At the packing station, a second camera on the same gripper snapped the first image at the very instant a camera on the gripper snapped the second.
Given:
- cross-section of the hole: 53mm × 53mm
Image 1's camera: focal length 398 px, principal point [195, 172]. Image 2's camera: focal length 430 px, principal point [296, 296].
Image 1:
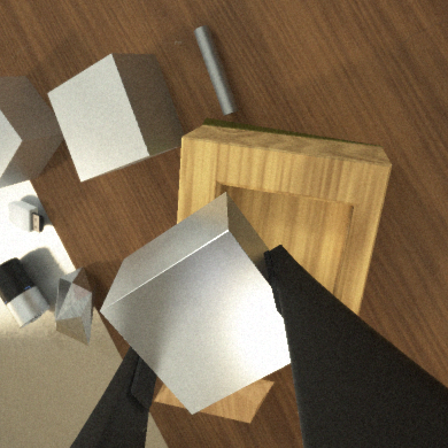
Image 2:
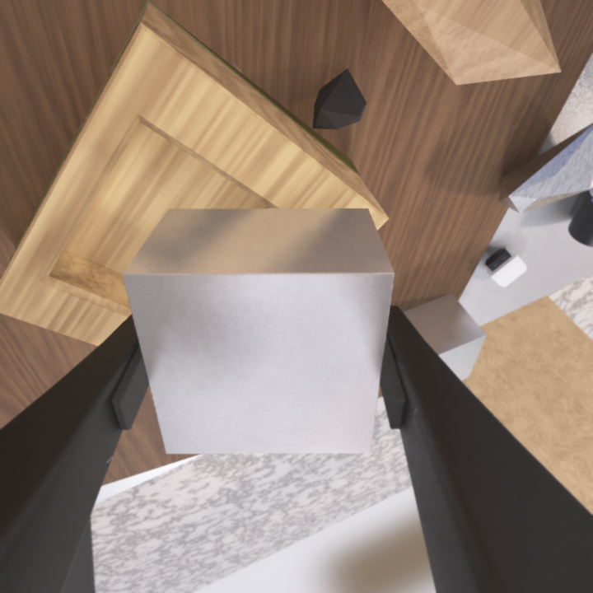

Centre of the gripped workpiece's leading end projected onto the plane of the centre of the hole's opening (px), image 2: [266, 272]
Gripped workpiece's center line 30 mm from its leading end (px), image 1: [209, 318]
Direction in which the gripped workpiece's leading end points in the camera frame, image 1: [0.06, -0.28, 0.96]
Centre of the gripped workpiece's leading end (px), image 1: [210, 273]
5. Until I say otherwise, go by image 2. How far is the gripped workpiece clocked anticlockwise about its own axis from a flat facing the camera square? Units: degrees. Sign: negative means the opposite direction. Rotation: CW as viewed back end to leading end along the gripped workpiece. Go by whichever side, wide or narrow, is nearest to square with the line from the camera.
6.6
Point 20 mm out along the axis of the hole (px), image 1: [269, 279]
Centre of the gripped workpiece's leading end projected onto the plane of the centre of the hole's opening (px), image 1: [217, 261]
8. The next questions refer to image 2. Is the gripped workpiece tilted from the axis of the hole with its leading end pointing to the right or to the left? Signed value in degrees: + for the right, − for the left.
11.5
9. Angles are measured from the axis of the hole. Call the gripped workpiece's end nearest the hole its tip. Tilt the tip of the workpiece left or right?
Left
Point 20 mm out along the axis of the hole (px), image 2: [181, 300]
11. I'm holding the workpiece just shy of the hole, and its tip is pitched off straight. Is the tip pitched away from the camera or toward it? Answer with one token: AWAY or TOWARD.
AWAY
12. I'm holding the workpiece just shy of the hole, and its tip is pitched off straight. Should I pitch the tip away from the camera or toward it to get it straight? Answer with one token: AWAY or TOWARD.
TOWARD
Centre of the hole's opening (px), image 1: [276, 255]
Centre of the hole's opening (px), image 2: [180, 256]
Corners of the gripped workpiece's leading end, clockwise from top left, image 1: [124, 258], [226, 191], [297, 287], [197, 345]
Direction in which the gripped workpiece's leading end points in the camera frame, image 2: [0.00, -0.52, 0.85]
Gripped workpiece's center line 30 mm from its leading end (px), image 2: [265, 359]
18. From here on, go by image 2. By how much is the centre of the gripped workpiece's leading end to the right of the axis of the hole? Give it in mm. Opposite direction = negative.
24.6
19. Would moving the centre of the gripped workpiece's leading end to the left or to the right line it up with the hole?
Left
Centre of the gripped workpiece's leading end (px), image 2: [271, 293]
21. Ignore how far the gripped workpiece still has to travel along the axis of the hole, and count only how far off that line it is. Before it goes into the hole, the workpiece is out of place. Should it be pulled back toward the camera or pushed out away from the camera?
Pulled back
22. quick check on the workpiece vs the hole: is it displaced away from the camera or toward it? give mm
away from the camera, 9.5 mm
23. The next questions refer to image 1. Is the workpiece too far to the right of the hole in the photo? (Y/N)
N
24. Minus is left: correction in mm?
22.0 mm
